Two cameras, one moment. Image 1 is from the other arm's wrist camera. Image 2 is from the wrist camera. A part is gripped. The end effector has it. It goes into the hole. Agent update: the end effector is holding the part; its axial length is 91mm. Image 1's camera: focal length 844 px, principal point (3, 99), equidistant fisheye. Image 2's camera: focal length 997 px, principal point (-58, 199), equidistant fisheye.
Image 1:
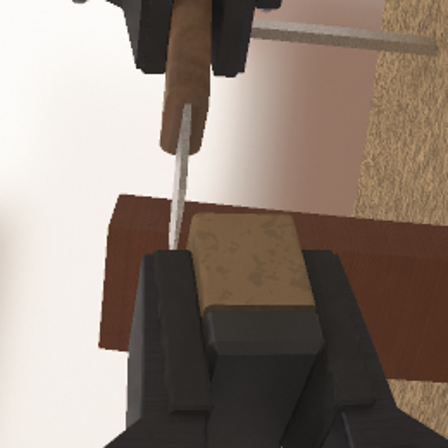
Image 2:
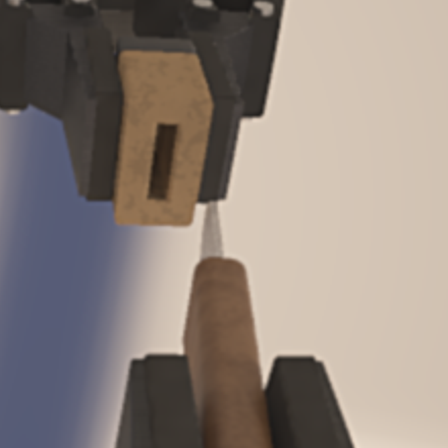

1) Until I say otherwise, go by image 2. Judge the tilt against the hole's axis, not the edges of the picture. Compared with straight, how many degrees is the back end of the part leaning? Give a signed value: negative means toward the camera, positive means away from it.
-12°
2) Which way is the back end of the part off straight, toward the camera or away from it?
Toward the camera, by 12°.
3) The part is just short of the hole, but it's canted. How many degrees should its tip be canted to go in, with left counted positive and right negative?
+4°
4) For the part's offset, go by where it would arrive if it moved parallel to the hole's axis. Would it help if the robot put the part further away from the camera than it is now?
No
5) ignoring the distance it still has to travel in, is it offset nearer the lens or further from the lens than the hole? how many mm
further from the lens, 7 mm
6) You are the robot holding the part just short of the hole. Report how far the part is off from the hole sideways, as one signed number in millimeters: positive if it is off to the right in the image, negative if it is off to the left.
+6 mm
